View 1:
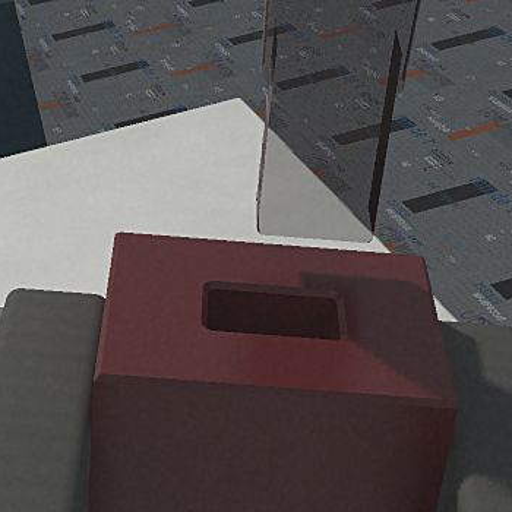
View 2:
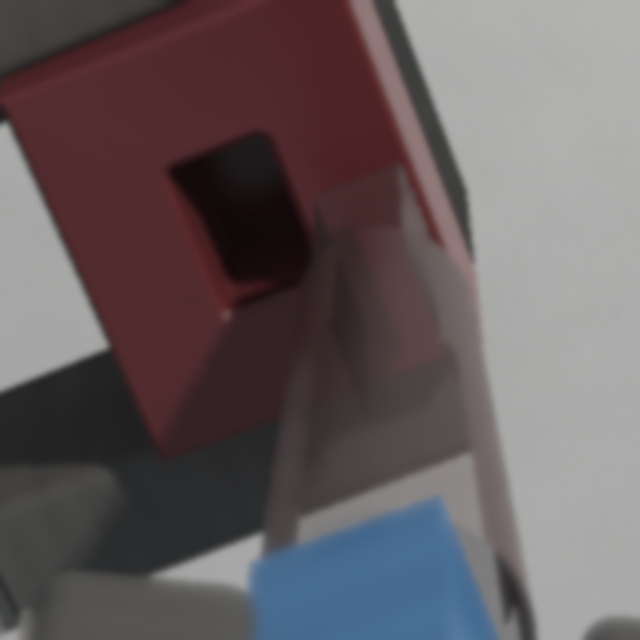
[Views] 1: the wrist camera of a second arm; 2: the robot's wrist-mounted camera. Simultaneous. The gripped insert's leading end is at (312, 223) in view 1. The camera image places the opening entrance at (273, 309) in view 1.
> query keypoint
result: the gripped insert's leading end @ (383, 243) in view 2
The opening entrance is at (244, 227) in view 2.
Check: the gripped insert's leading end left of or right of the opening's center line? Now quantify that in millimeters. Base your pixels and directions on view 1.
Right, 2.0 mm

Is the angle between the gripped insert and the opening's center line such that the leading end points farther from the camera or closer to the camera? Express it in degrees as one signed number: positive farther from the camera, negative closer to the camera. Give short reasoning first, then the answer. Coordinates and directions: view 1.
If it were straight, the gripped insert would be seen about 64° from end-on
It's seen about 63° from end-on
Its rear end leans 64 - 63 = 1° closer to the camera, so its leading end points farther from the camera
=> +1

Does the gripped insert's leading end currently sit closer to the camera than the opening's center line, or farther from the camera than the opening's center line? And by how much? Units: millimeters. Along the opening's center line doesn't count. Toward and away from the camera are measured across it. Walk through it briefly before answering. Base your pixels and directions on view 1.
View 1: leading end at (312, 223), opening at (273, 309)
View 2: leading end at (383, 243), opening at (244, 227)
Let g be the gap along the axis, d the offset away from view 1's camera, and s the offset to the right in view 1
s ≈ 2.0 mm
In view 1 it looks 6.7 mm out along the axis: 0.87 g + 0.5 d - 0.01 s = 6.7
In view 2 it looks 8.0 mm across the axis (right is positive): 0.93 d + 0.36 s = 8.0
Solving: g = 3.2 mm, d = 7.8 mm
=> Farther, 7.8 mm
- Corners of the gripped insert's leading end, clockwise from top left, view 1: (258, 203), (364, 211), (369, 243), (259, 234)
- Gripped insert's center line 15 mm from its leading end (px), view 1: (338, 27)
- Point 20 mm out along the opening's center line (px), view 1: (306, 39)
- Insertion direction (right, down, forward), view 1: [-0.08, 0.82, 0.57]
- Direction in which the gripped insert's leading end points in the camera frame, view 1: [-0.08, 0.82, 0.57]
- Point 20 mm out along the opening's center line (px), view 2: (234, 356)
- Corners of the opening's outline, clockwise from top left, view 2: (164, 172), (264, 134), (324, 280), (226, 317)
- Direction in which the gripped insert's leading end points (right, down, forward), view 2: [0.01, -0.52, 0.85]
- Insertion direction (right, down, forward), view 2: [0.01, -0.52, 0.85]
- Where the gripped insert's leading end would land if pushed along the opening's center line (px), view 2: (382, 223)
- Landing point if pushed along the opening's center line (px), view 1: (307, 262)

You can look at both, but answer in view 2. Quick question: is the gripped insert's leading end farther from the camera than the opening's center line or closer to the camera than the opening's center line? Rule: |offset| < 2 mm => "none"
none

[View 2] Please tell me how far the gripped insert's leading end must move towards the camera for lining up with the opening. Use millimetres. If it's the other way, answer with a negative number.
-0.4
